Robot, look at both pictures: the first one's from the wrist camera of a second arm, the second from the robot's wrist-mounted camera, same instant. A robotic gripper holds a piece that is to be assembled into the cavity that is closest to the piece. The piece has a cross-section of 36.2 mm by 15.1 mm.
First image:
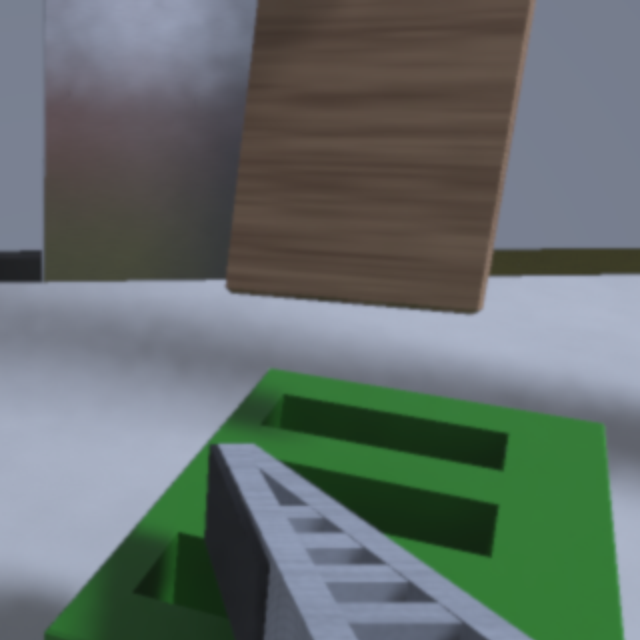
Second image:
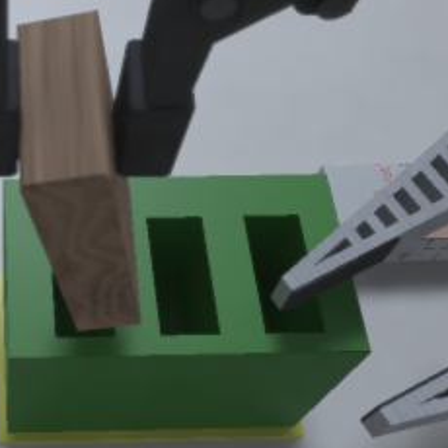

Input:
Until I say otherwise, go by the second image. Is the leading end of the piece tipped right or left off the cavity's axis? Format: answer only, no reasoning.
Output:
Right
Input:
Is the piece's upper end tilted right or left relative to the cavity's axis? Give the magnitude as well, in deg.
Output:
Left, 13°
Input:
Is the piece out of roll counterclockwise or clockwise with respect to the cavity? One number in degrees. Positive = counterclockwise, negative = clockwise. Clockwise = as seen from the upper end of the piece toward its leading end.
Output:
-1
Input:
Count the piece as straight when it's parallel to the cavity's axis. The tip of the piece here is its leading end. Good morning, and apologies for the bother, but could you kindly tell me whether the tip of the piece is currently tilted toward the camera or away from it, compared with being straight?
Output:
Away
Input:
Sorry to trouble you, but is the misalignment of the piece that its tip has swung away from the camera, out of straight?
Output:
Yes
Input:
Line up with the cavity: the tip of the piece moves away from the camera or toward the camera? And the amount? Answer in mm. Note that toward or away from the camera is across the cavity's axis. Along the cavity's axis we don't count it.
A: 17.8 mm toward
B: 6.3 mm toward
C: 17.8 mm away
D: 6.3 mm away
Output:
D
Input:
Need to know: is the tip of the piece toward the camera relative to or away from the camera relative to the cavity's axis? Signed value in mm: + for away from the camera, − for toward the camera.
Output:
-6.3
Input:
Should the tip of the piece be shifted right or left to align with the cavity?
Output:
Left
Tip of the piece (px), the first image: (352, 303)
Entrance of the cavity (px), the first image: (384, 429)
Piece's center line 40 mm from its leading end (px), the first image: (392, 22)
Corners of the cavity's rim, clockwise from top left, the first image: (283, 393), (509, 433), (503, 471), (259, 425)
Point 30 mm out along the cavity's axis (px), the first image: (417, 244)
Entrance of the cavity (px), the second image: (80, 275)
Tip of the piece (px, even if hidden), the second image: (105, 260)
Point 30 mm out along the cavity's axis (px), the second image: (92, 214)
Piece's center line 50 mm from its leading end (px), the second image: (73, 143)
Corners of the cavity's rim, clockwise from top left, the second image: (48, 219), (104, 218), (115, 336), (55, 337)
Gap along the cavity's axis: 20.7 mm
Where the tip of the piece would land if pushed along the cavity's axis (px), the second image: (96, 299)
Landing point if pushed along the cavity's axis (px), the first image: (333, 428)
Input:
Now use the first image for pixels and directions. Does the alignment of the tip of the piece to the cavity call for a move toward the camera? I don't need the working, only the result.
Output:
No
